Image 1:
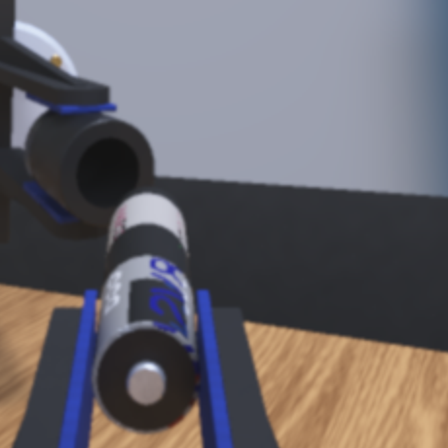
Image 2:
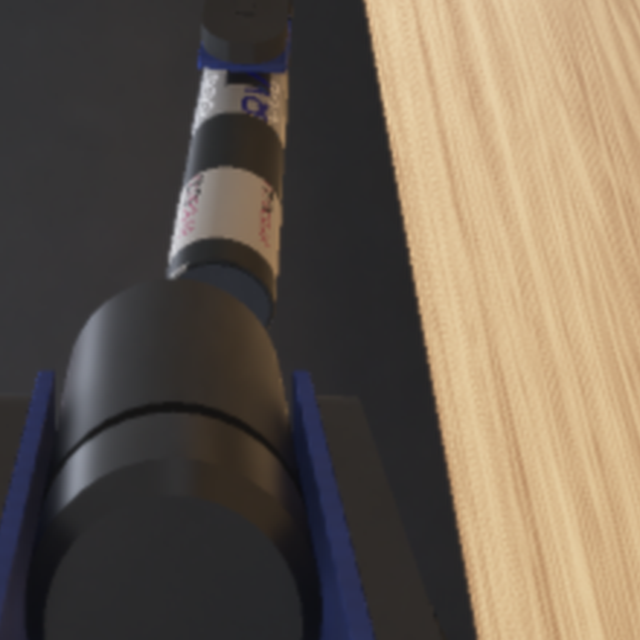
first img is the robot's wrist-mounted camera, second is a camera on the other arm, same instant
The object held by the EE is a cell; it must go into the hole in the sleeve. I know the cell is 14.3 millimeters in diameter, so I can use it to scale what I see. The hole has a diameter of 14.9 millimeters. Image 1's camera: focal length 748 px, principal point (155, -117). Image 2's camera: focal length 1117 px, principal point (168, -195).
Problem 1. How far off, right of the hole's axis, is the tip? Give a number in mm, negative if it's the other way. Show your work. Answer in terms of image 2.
Tip at (218, 305), hole at (173, 383)
Gap along the axis ≈ 21.7 mm
Pushed straight in, it lands at (226, 391)
Its miss has a component of 52.3 px right
Scale that way ≈ 9.3 px/mm
Offset = 52.3 / 9.3 = 5.6 mm
Answer: 5.6

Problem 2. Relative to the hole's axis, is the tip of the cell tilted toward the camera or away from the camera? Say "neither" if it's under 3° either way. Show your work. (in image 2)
Tip at (218, 305)
50 mm back along its center line: (245, 77)
If it were straight, that would be at (207, 180)
The difference has a component of 107.2 px toward the camera
At about 5.91 px/mm, that's 107.2 / 5.91 = 18.1 mm
Its tail end leans asin(18.1 / 50) = 21° that way, so its tip points away from the camera
Answer: Away

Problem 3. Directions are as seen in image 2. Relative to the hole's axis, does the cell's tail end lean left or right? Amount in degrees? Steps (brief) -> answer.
Tip at (218, 305)
50 mm back along its center line: (245, 77)
If it were straight, that would be at (207, 180)
The difference has a component of 42.3 px right
At about 5.88 px/mm, that's 42.3 / 5.88 = 7.2 mm
Its tail end leans asin(7.2 / 50) = 8° that way, so its tip points left
Answer: 8° right

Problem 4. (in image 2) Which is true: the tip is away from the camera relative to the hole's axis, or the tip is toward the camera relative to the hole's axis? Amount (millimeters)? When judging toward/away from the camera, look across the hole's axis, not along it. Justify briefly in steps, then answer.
Image 2: tip at (218, 305), hole at (173, 383)
Image 1: tip at (147, 223), hole at (108, 172)
Let g be the gap along the axis, d the offset away from image 2's camera, and s the offset to the right in image 2
s ≈ 5.6 mm
In image 2 it looks 8.9 mm out along the axis: 0.44 g - 0.9 d + 0.04 s = 8.9
In image 1 it looks 11.4 mm out along the axis: 0.37 g + 0.82 d + 0.44 s = 11.4
Solving: g = 21.8 mm, d = 1.0 mm
Answer: 1.0 mm away
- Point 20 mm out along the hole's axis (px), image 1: (140, 191)
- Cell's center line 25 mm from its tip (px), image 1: (147, 285)
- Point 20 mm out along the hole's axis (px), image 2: (173, 304)
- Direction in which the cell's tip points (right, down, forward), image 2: [-0.13, 0.35, -0.93]
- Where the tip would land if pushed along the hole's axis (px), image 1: (111, 199)

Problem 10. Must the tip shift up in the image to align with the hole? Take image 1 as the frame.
Yes

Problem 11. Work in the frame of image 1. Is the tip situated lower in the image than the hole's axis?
Yes

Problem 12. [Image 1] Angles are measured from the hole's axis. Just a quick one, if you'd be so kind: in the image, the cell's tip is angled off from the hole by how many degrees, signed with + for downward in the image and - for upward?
-7°

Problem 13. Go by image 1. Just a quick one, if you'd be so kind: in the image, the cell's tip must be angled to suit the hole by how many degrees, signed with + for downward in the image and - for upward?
+7°
